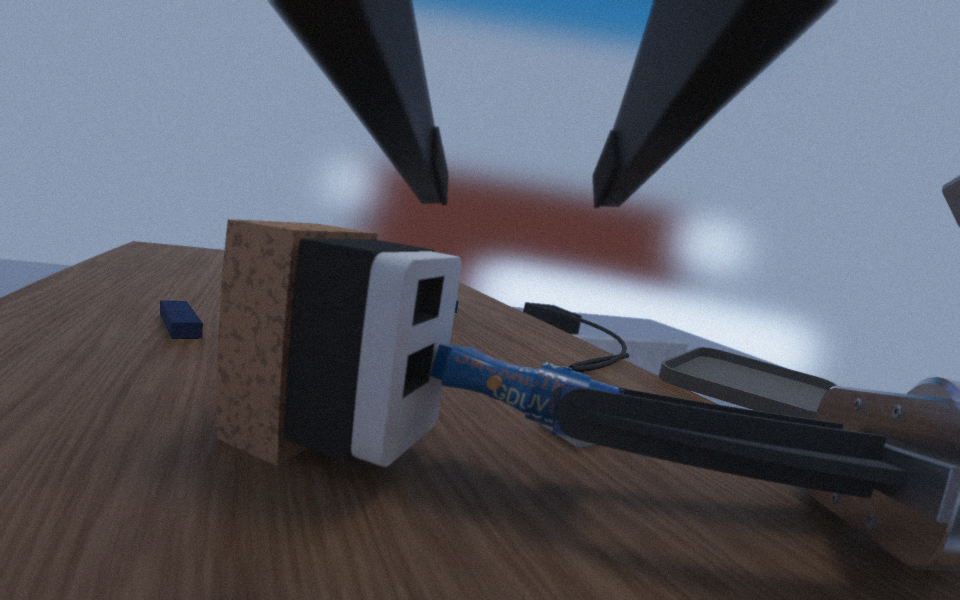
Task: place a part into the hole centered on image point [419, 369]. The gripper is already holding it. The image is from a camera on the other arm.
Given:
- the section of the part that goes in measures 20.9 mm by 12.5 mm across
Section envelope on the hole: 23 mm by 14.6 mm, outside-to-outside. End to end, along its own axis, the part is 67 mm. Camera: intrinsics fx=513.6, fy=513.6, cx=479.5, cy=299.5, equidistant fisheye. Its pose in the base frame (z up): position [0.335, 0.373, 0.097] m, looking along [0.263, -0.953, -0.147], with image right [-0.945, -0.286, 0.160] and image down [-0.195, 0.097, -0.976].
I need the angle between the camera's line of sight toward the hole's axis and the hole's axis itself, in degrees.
70 deg
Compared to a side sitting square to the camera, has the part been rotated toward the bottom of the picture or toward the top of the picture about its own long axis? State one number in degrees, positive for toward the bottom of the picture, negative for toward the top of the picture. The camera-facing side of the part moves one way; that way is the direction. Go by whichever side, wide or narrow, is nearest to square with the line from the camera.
+6
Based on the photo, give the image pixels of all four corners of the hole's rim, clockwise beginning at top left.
[408, 356], [433, 344], [428, 381], [402, 397]
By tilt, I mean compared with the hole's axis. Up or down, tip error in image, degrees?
Up 5°
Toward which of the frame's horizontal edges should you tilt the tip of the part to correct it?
Toward the bottom edge
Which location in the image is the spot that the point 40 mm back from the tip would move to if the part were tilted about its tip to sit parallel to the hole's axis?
[542, 383]
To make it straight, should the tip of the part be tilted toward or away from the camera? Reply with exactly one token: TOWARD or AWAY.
AWAY
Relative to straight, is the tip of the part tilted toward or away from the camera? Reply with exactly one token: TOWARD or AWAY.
TOWARD
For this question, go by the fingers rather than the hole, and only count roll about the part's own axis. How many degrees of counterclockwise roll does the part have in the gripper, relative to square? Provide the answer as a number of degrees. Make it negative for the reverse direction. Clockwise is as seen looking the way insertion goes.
0
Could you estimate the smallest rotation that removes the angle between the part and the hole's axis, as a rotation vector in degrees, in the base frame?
[0, 6, -2]
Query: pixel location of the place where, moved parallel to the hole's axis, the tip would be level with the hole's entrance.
[438, 358]
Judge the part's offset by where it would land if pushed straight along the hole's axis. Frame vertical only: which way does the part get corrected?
Toward the bottom
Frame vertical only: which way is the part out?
Toward the top
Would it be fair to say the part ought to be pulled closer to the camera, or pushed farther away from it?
pulled
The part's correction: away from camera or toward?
Toward the camera.
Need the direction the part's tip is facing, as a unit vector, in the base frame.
[0.99, 0.04, 0.10]
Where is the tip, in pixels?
[441, 359]
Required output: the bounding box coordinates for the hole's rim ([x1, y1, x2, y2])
[402, 344, 433, 397]
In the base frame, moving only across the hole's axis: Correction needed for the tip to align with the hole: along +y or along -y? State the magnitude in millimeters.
+y, 19 mm
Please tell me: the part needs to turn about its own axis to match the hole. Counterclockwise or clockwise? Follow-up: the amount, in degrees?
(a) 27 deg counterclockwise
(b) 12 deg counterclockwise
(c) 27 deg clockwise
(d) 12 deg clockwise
b
